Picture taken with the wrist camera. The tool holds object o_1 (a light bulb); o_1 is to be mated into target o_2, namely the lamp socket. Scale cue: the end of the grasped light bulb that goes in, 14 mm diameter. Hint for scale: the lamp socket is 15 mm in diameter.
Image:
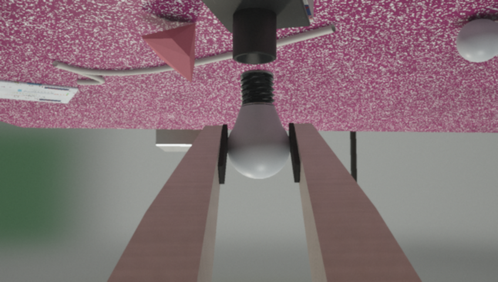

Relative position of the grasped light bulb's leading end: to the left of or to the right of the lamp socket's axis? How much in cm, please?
0.09 cm right

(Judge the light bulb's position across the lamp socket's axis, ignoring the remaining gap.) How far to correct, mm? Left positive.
0.9 mm

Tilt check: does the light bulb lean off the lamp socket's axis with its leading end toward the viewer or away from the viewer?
away

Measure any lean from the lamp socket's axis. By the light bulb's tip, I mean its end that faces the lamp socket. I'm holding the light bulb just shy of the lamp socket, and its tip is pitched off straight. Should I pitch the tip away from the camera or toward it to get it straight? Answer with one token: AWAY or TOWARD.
TOWARD

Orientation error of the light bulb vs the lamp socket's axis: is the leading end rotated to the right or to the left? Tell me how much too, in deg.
1° left

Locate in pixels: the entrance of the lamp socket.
(254, 58)

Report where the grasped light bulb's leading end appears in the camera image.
(256, 74)

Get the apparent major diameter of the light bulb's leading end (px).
33

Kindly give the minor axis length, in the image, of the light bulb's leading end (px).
10

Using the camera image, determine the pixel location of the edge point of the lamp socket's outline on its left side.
(236, 59)

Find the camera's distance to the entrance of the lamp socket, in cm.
18.4 cm

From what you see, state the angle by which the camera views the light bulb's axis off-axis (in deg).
73

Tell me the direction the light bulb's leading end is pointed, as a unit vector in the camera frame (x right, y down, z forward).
[-0.02, -0.99, 0.14]

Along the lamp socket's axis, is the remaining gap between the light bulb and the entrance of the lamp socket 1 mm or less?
no

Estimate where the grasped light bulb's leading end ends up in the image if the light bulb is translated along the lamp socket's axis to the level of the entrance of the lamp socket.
(256, 58)

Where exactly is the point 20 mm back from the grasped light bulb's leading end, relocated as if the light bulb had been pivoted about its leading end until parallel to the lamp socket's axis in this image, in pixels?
(256, 123)
